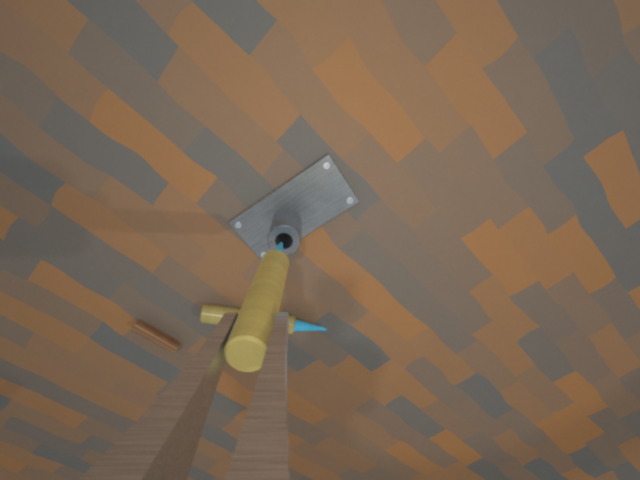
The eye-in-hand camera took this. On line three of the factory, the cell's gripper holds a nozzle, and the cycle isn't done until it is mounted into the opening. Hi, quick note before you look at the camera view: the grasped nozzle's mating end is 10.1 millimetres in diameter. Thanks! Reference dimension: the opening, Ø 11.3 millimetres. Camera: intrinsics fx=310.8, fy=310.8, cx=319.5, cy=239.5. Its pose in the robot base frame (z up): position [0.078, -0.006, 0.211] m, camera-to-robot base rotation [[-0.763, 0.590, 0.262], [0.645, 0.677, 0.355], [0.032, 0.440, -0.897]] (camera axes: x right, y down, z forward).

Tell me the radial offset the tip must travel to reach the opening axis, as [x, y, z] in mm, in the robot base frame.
[-2.4, 0.0, 0.0]
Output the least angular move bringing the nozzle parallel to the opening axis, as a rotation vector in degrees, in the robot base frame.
[-5, 3, 0]
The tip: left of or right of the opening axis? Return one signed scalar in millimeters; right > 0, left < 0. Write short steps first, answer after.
Tip at (281, 243), opening at (284, 241)
Gap along the axis ≈ 0.3 mm
Pushed straight in, it lands at (281, 243)
Its miss has a component of 2.3 px left
Scale that way ≈ 1.58 px/mm
Offset = 2.3 / 1.58 = 1.5 mm
Answer: -1.5
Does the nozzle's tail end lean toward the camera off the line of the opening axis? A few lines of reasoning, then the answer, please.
Tip at (281, 243)
50 mm back along its center line: (269, 280)
If it were straight, that would be at (273, 289)
The difference has a component of 8.0 px toward the camera
At about 1.7 px/mm, that's 8.0 / 1.7 = 4.7 mm
Its tail end leans asin(4.7 / 50) = 5° that way, so its tip points away from the camera
Answer: yes
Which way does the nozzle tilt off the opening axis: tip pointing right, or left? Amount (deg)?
right, 3 deg
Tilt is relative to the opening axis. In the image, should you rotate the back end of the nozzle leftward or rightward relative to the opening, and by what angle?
Rightward, 3°
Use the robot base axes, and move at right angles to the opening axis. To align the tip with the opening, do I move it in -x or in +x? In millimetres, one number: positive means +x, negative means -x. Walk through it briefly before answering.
Move right ≈ 1.5 mm, along [-0.62, 0.79, 0.00]
Move away from the camera ≈ -1.9 mm, along [0.79, 0.62, 0.00]
x: 1.5 × -0.62 + -1.9 × 0.79 = -2.4 mm
Answer: -2.4
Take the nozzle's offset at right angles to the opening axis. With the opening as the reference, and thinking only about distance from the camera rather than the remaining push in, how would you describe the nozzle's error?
Further from the camera than the target
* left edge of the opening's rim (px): (275, 239)
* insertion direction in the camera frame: [-0.03, -0.44, 0.90]
